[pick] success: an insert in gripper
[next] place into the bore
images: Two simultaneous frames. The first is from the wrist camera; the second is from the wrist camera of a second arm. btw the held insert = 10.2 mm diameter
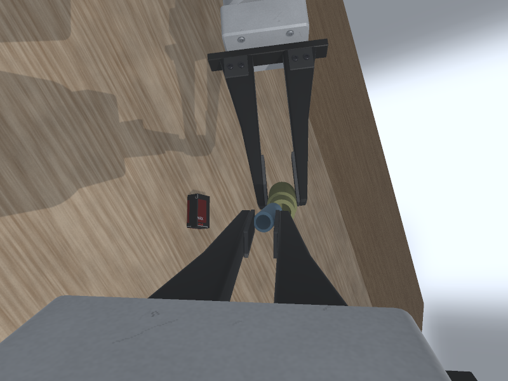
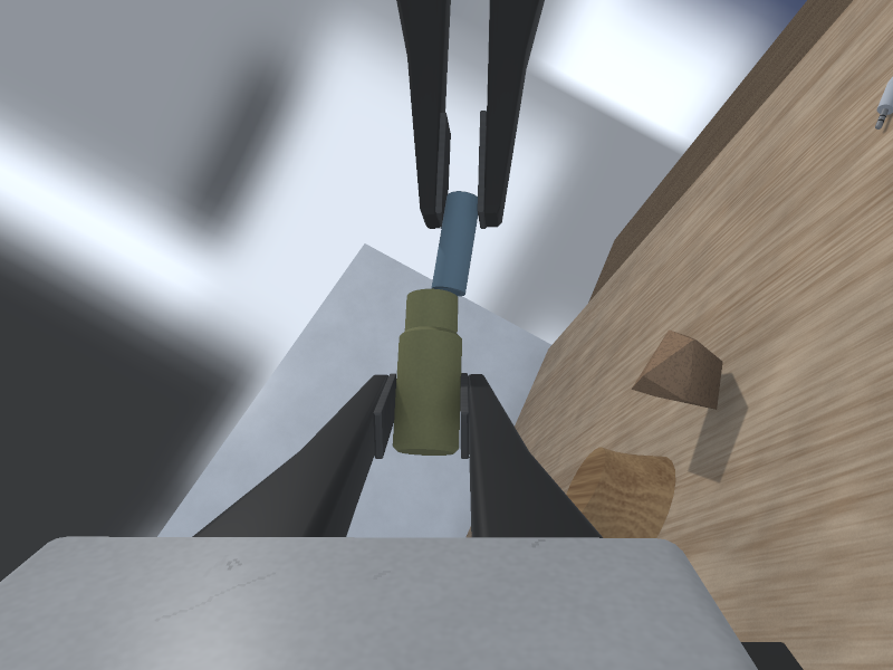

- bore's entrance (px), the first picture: (281, 212)
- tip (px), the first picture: (273, 211)
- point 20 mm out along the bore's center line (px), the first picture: (281, 223)
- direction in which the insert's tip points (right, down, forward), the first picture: [0.22, -0.12, 0.97]
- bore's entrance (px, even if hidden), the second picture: (432, 298)
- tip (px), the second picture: (448, 291)
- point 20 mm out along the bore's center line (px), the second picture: (435, 236)
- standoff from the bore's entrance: 1.7 mm
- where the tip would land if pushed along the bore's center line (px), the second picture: (448, 297)
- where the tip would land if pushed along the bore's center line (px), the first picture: (273, 210)
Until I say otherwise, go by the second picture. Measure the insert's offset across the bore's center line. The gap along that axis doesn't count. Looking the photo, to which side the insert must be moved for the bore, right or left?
Left
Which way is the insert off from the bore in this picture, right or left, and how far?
Right, 4.5 mm
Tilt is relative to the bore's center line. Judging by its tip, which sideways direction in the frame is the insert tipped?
Left
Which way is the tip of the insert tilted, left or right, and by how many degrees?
Left, 7 degrees
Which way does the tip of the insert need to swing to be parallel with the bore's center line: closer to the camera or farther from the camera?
closer
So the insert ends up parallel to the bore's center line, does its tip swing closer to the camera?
yes
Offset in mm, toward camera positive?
1.6 mm
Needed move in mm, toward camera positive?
-1.6 mm
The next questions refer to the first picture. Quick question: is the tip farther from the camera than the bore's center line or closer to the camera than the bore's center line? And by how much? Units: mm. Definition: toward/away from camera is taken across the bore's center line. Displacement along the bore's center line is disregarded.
closer, 0.6 mm
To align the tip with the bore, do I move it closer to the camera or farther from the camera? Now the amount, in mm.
farther, 0.6 mm
